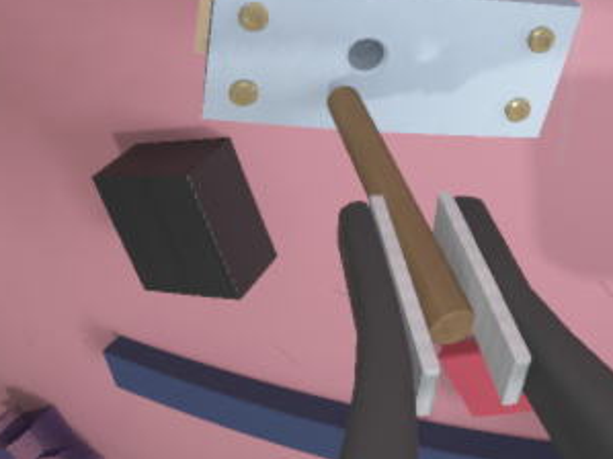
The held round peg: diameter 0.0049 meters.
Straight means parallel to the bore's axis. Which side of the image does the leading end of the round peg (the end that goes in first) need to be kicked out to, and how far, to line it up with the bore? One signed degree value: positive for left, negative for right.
-8°
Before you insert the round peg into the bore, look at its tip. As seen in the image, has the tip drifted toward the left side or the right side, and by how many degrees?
The left side, 8 degrees
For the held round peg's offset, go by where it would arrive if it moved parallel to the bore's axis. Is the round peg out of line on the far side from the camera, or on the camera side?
On the far side from the camera, 4 mm.
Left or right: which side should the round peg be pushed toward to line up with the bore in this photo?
right
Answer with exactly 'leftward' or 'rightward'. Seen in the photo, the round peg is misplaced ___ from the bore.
leftward
